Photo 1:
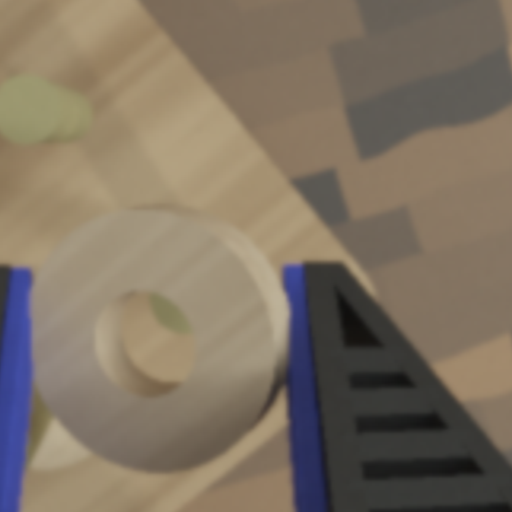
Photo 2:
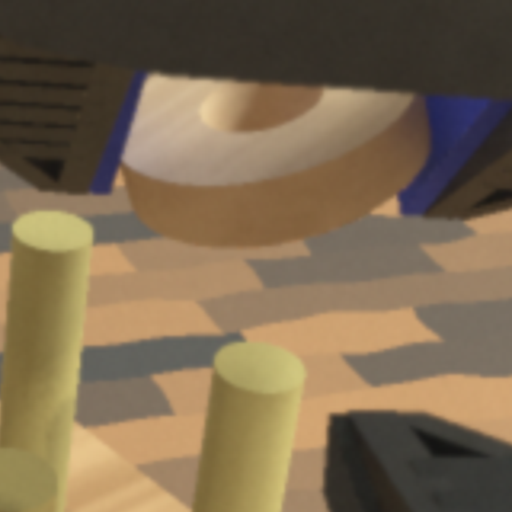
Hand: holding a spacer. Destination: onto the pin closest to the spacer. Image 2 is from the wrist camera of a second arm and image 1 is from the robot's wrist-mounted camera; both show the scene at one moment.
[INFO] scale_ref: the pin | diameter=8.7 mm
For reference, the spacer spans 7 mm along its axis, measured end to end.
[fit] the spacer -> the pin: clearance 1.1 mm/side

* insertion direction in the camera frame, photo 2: [-0.06, 0.88, 0.47]
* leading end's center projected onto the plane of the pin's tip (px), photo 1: (173, 301)
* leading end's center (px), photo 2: (277, 162)
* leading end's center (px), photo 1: (168, 331)
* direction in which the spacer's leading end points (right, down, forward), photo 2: [0.29, 0.83, 0.47]
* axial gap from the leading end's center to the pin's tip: 22 mm
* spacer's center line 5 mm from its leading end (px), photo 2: (265, 114)
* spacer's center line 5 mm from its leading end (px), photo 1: (150, 341)
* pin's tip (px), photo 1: (184, 299)
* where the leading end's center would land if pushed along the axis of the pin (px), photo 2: (244, 367)
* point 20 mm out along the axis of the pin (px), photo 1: (182, 327)
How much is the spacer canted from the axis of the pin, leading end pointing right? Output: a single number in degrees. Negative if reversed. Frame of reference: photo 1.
20
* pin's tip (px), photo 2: (259, 366)
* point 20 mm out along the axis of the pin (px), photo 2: (290, 181)
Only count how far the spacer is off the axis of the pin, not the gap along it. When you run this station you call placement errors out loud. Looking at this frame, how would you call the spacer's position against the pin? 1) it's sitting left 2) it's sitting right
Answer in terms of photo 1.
1
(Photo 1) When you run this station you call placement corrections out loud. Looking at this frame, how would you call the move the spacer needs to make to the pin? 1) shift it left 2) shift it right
2
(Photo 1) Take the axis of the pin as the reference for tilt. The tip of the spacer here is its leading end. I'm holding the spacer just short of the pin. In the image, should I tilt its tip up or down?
Down
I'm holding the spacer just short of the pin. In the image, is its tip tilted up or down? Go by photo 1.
Up
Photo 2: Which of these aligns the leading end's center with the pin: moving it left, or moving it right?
right
